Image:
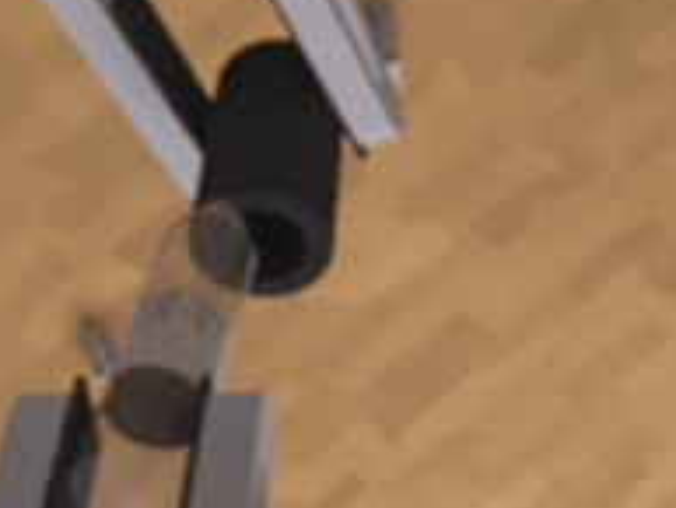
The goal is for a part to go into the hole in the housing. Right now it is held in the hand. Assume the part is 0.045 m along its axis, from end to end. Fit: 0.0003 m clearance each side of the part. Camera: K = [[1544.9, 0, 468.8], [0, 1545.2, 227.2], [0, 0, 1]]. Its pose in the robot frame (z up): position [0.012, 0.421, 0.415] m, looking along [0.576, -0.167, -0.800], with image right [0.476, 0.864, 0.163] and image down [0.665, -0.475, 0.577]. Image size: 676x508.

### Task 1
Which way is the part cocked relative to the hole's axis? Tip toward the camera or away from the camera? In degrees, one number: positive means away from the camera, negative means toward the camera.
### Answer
6
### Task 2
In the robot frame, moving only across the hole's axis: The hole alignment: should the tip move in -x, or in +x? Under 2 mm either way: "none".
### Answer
+x
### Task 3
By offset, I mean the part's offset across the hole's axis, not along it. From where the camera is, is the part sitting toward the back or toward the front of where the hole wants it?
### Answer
front
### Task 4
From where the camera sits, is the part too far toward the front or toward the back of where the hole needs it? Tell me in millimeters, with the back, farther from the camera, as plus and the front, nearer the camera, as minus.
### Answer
-5.2 mm
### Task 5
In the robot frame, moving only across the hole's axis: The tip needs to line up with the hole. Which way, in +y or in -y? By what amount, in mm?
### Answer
+y, 0.1 mm
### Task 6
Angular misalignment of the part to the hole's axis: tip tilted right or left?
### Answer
Right
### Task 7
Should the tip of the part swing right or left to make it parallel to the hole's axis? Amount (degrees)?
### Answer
Left, 5°
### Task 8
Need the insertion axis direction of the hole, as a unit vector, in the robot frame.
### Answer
[0.00, 0.17, -0.99]
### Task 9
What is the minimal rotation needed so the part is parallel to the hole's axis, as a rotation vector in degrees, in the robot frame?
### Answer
[0, 8, 1]
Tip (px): (224, 207)
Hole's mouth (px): (260, 246)
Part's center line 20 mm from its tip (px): (186, 317)
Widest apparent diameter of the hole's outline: 95 px
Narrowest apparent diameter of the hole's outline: 70 px
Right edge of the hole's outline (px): (307, 253)
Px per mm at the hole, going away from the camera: 6.7
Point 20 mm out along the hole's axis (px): (242, 376)
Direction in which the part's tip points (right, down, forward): [0.05, -0.55, 0.83]
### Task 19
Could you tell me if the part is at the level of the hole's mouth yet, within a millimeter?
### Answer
Yes
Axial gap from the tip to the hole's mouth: 0.3 mm
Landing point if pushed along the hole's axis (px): (224, 205)
